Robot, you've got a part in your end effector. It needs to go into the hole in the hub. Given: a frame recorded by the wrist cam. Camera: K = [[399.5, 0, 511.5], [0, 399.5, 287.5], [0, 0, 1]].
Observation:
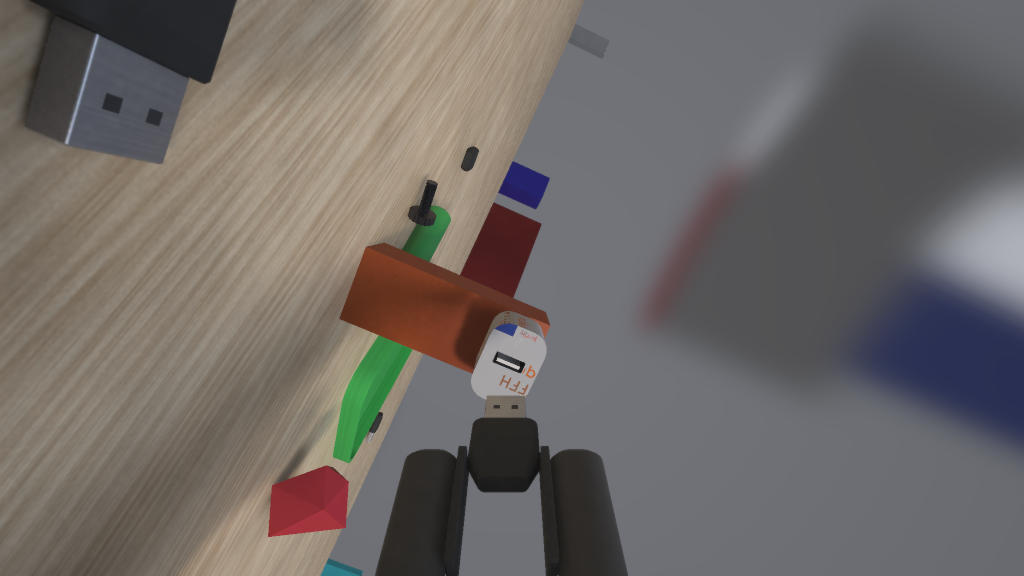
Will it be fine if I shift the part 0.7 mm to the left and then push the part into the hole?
Not yet. That move goes the wrong way. Tilt the part's rear end 10 degrees nearer to the camera, pivoting on its leading end. Roll it 24 degrees clockwise, as seen from its rear end. Move the part 0.7 mm to the right. Then guide it straight in.
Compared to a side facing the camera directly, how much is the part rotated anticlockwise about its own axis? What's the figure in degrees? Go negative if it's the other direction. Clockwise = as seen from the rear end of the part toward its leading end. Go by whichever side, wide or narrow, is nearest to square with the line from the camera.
2
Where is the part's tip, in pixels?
(506, 401)
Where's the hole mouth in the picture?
(509, 362)
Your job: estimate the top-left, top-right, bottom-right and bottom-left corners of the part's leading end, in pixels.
(486, 395), (525, 395), (525, 407), (486, 407)
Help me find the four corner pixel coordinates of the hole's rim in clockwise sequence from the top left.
(497, 351), (526, 363), (520, 373), (492, 361)
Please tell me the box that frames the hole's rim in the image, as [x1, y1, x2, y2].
[492, 351, 526, 373]
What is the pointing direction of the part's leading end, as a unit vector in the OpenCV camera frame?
[0.01, -0.35, 0.94]
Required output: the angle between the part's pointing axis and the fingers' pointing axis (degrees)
10 degrees
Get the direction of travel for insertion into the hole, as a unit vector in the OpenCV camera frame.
[0.00, -0.18, 0.98]
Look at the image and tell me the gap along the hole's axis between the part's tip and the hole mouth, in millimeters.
33.7 mm
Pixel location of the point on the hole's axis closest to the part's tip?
(508, 402)
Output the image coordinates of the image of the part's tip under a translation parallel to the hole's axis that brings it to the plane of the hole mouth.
(507, 361)
